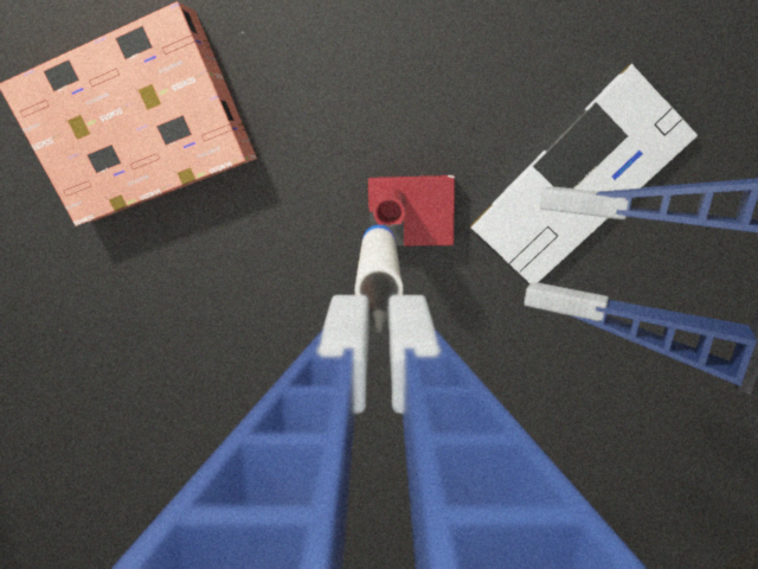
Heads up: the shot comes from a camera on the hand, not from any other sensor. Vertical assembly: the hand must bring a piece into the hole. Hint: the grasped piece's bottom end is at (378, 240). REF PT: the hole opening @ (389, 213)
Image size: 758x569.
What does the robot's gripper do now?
Swing the piece's back end 4° left, pivoting on its leading end. Move the piece 0.9 mm right and 0.8 mm down in the image. Then slide it straight in.
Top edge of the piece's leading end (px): (378, 226)
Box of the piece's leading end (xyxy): [365, 226, 392, 253]
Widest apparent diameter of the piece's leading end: 27 px
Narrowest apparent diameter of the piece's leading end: 27 px
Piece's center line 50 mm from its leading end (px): (378, 267)
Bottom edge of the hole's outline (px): (389, 225)
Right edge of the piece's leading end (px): (392, 240)
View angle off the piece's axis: 12°
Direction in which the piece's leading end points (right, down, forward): [0.00, -0.30, 0.95]
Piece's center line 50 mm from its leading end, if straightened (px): (369, 270)
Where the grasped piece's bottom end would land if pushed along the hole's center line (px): (387, 211)
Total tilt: 4°
